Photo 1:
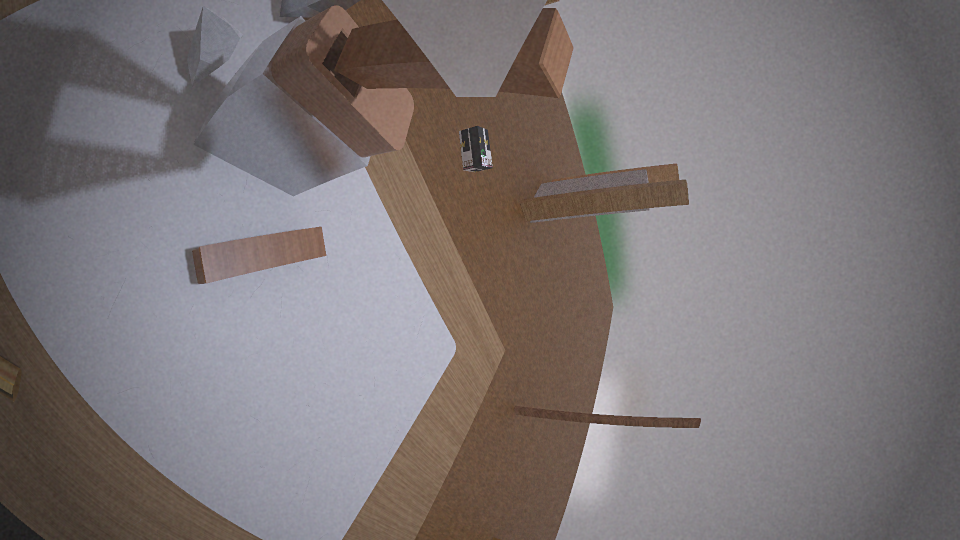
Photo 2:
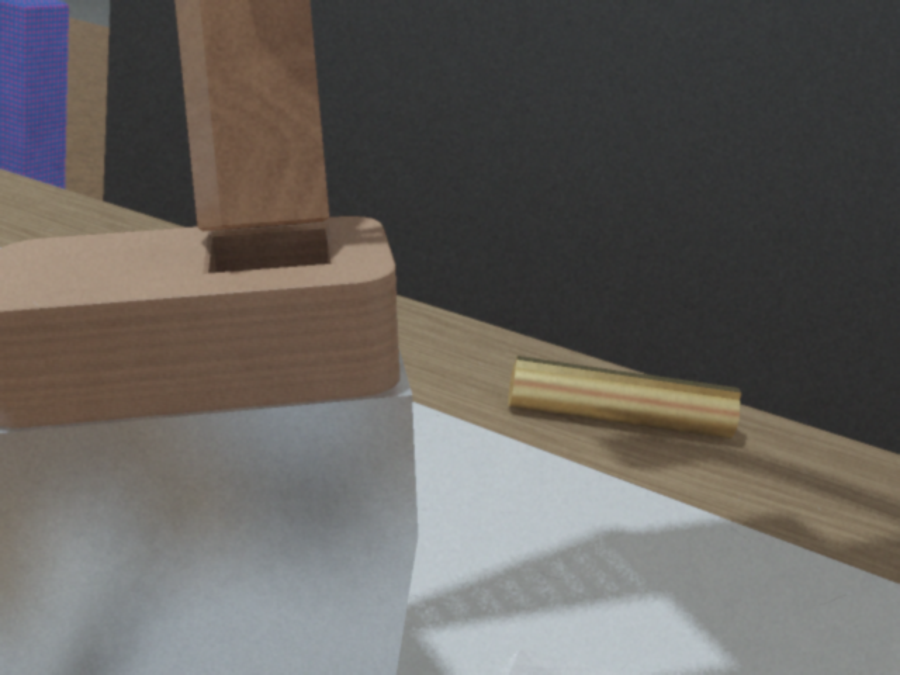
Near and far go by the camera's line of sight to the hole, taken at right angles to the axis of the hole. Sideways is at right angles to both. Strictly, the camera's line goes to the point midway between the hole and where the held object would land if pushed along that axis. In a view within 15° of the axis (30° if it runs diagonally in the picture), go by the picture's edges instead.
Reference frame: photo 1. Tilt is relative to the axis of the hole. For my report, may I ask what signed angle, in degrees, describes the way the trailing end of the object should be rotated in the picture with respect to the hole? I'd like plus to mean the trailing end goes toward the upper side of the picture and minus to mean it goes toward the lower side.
+9°

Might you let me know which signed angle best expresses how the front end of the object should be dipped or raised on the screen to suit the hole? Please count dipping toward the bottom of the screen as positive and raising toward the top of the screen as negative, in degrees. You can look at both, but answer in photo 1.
+9°

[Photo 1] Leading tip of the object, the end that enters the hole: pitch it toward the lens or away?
Toward the lens

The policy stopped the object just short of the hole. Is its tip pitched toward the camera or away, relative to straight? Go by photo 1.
Its tip is pitched away from the camera.

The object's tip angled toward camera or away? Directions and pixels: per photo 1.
away

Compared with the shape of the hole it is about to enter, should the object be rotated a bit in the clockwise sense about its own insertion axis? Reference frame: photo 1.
Yes

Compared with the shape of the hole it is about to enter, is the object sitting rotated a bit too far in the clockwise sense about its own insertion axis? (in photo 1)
No

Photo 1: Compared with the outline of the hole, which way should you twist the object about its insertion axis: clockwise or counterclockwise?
Twist it clockwise.

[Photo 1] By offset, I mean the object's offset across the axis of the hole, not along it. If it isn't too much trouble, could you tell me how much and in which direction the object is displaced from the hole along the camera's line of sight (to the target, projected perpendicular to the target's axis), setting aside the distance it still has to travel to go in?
1.7 mm away from the camera
